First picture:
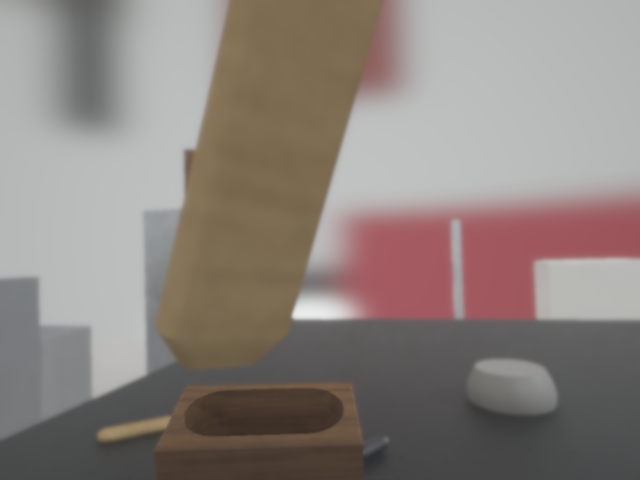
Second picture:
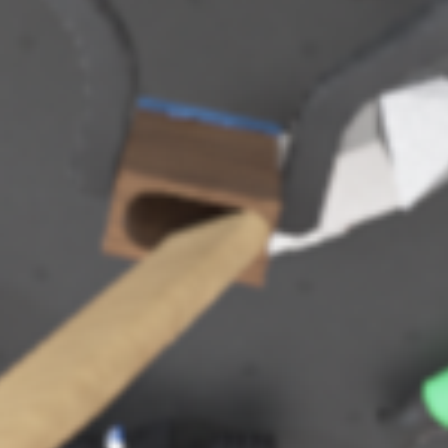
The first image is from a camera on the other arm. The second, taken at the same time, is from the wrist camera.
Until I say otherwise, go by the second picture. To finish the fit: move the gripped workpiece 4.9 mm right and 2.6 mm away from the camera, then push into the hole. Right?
No. That move goes the wrong way. Tilt the gripped workpiece's rear end 17° right, pivoting on its leading end. Turn it 35° clockwise, as seen from its rear end. Move the gripped workpiece 4.9 mm left and 2.6 mm away from the camera. Then push it straight in.
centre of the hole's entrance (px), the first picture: x=264, y=410
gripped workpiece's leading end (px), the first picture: x=218, y=359
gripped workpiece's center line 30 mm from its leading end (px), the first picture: x=287, y=94
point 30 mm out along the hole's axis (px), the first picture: x=254, y=167
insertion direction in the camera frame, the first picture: [0.01, 0.98, 0.22]
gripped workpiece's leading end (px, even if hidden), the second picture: x=224, y=235
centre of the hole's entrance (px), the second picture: x=190, y=228
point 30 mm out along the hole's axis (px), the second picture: x=179, y=304
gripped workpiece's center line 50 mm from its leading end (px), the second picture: x=85, y=361
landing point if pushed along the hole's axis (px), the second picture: x=226, y=215
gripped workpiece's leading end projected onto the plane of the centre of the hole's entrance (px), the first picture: x=223, y=427

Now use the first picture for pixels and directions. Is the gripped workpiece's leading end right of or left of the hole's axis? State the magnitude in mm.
left, 5.0 mm

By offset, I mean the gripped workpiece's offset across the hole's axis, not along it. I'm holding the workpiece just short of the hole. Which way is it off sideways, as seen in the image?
Left.

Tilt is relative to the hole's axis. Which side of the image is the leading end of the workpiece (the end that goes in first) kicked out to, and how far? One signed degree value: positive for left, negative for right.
17°

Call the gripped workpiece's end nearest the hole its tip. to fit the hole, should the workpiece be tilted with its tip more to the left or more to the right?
right
